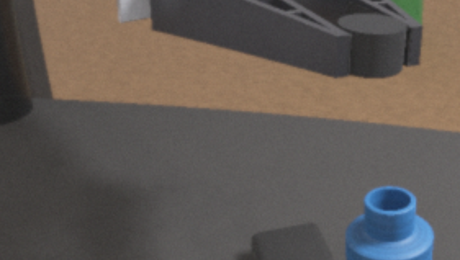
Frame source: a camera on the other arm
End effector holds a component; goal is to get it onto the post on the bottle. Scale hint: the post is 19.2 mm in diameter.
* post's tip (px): [390, 199]
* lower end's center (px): [368, 66]
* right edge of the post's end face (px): [415, 199]
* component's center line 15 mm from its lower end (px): [372, 27]
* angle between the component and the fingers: 92°
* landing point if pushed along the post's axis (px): [368, 175]
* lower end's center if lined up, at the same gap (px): [392, 85]
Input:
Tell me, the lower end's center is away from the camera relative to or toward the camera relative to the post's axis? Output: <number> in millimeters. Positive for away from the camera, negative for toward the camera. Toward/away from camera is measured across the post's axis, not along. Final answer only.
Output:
17.7
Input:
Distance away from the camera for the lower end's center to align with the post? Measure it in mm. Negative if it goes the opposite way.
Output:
-17.7
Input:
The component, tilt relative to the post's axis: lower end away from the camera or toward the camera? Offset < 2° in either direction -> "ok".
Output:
ok
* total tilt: 4°
